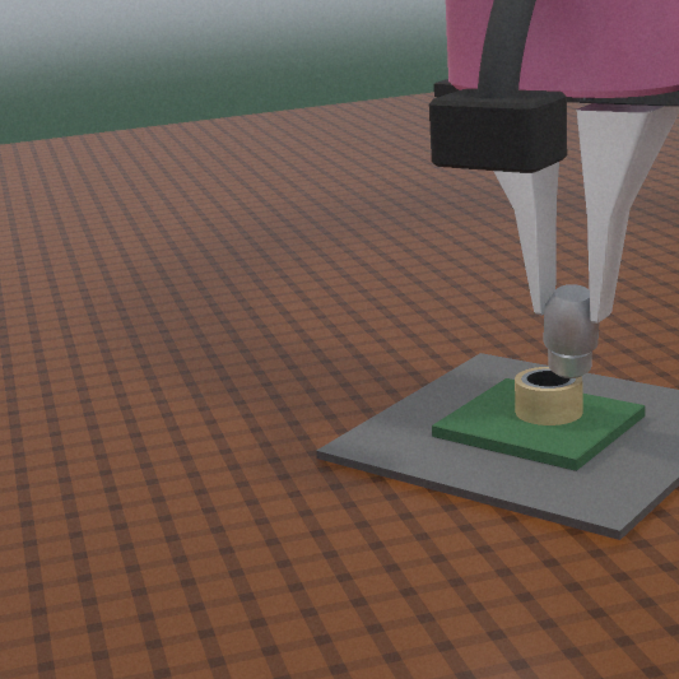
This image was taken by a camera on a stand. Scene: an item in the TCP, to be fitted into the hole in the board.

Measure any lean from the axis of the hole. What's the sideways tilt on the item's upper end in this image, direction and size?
Right, 2°
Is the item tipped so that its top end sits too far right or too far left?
right
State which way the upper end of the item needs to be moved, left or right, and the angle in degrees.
Left, 2 degrees
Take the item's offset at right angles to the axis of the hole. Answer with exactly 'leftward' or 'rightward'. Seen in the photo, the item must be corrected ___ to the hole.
leftward
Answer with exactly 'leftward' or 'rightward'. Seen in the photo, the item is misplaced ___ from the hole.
rightward
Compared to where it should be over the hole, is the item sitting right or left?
right
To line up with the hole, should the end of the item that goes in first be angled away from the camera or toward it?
toward
